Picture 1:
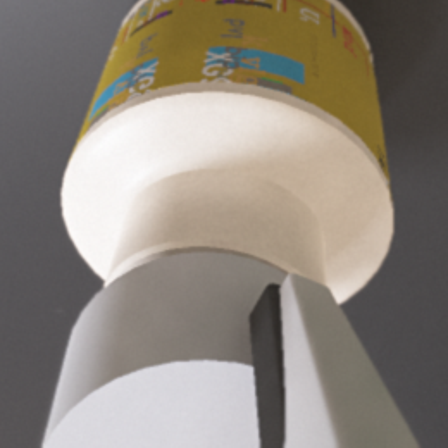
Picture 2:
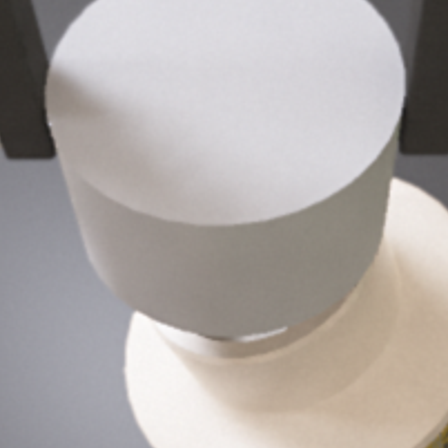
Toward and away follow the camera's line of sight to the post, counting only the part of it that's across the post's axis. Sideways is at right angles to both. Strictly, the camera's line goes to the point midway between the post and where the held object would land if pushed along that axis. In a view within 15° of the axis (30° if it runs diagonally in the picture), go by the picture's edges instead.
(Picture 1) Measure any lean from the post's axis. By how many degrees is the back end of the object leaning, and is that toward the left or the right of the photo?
5°, toward the right.

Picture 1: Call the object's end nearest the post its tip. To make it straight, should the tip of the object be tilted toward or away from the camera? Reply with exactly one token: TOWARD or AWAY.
TOWARD

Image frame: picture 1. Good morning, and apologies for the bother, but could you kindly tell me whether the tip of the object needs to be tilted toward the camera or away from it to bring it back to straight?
Toward
